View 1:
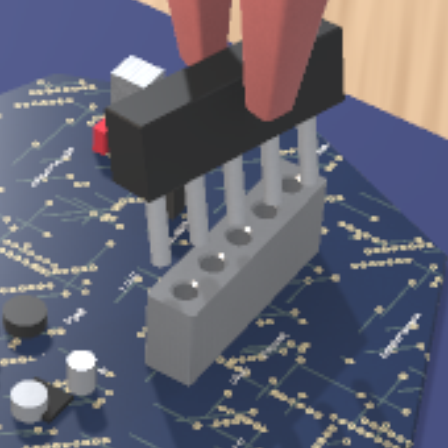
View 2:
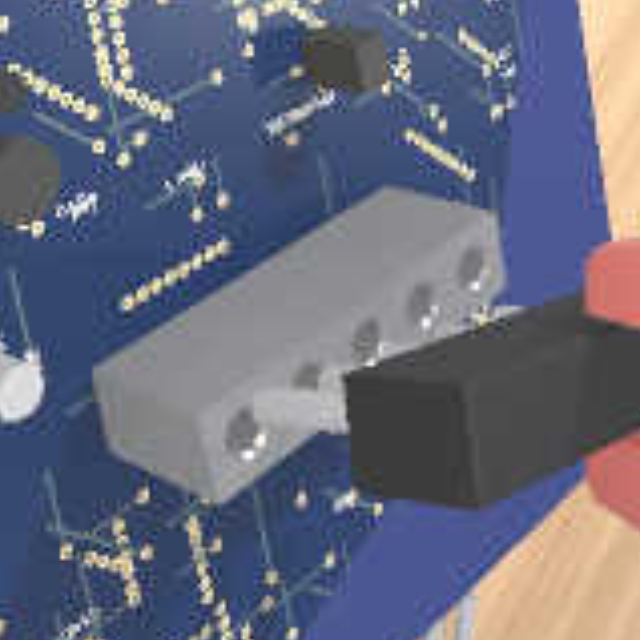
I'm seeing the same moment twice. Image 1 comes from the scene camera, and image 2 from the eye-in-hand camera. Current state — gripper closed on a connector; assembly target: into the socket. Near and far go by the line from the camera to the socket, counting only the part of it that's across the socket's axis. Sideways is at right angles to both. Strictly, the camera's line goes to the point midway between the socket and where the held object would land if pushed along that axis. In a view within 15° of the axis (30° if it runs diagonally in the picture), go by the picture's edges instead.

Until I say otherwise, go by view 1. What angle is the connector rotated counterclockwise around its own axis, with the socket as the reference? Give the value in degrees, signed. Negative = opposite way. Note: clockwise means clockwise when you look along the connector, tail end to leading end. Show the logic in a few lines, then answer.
Across its leading end, its midline runs from (154, 265) to (316, 177)
Matched to the socket, that would run from (176, 275) to (293, 168)
So it's rolled about 16° clockwise
Answer: -16
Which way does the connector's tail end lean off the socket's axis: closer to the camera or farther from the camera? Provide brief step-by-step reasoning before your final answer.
If it were straight, the connector would be seen about 49° from end-on
It's seen about 57° from end-on
Its tail end leans 57 - 49 = 8° farther from the camera, so its leading end points closer to the camera
Answer: Farther
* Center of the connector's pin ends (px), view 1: (236, 220)
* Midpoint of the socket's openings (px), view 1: (239, 235)
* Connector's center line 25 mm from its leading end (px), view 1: (226, 83)
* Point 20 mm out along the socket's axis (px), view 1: (246, 139)
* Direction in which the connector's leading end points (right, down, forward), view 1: [0.08, 0.73, 0.68]
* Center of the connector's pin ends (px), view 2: (391, 359)
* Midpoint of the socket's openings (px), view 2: (369, 344)
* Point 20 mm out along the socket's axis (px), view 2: (529, 398)
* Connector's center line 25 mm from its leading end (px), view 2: (603, 374)
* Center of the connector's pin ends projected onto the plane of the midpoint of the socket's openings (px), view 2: (361, 349)
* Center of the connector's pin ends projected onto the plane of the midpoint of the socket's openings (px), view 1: (235, 239)
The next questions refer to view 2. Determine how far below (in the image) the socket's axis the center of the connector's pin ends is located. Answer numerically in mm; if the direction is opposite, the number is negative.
+0.7
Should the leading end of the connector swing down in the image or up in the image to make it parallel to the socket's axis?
Up
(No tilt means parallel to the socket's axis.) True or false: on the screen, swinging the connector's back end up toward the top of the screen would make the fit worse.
True
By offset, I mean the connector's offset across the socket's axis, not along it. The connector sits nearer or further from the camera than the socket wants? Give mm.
Nearer, 0.8 mm.
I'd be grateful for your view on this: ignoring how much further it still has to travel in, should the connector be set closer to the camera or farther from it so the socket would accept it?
farther
